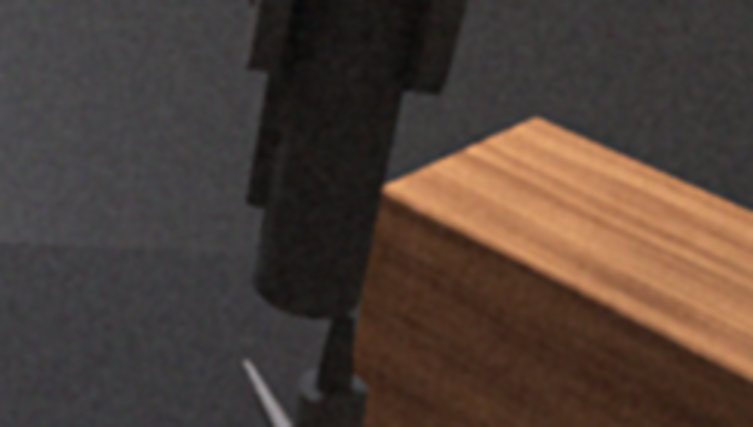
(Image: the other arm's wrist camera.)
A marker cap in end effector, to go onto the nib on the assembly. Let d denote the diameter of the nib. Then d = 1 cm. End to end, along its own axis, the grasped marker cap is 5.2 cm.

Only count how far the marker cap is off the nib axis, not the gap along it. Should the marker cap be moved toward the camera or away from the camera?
toward the camera
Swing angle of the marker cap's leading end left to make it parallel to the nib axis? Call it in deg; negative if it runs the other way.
-3
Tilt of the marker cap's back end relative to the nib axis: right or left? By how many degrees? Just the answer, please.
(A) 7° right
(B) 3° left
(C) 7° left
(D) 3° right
D
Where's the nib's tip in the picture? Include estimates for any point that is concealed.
(343, 320)
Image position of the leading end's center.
(305, 290)
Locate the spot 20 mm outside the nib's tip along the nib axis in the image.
(363, 183)
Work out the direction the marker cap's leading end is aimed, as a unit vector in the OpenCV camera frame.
[-0.11, 0.92, 0.38]
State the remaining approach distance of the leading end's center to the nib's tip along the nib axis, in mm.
2 mm
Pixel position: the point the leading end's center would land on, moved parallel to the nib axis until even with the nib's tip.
(303, 301)
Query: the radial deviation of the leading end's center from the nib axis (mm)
6 mm
